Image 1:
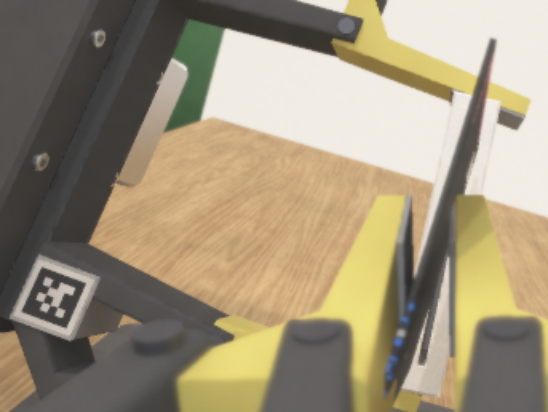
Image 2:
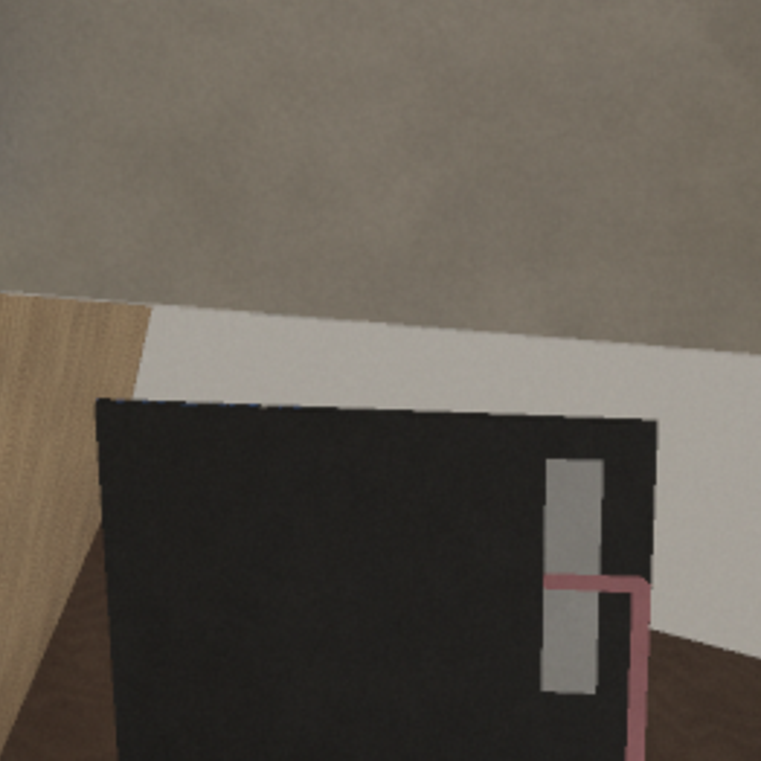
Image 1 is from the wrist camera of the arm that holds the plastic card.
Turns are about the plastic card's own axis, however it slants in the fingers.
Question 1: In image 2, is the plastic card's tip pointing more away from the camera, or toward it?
toward
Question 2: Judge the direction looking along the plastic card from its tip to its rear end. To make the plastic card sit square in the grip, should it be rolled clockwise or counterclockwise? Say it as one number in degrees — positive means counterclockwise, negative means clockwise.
-18
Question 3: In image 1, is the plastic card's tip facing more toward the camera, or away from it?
away
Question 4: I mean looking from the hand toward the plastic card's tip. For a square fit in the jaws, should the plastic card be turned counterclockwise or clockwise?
counterclockwise
